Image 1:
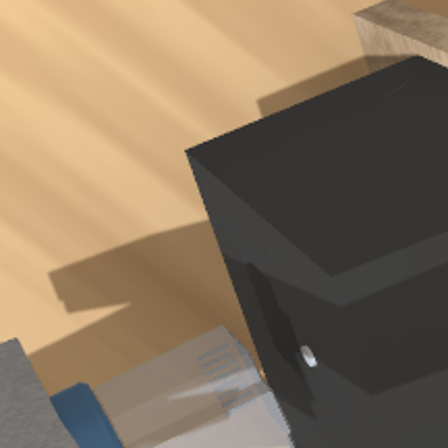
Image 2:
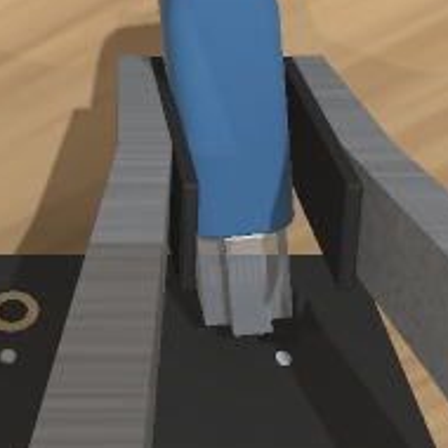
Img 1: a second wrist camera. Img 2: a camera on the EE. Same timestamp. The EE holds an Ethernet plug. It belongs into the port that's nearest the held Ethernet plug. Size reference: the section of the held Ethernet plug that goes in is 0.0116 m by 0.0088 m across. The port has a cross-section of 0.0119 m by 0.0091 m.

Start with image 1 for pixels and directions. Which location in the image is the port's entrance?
[272, 315]
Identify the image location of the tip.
[260, 384]
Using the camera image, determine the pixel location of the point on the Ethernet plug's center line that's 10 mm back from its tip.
[169, 428]
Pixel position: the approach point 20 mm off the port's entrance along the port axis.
[87, 388]
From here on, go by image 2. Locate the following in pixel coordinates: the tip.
[244, 304]
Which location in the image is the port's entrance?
[270, 312]
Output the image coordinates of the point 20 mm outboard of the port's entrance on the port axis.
[274, 187]
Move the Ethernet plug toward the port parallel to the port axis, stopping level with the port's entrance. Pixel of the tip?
[243, 331]
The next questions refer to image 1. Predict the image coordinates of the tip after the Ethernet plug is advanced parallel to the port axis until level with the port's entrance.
[300, 368]
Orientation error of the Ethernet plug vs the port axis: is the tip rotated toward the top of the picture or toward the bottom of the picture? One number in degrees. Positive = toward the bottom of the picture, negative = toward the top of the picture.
-4
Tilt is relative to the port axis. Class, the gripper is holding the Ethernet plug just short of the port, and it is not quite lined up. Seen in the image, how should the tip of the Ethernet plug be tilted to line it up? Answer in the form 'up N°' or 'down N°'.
down 4°
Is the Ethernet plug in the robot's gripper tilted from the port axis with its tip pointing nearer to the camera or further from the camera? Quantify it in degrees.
Nearer, 3°
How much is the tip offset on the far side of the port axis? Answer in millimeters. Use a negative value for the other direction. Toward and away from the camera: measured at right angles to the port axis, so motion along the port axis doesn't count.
0
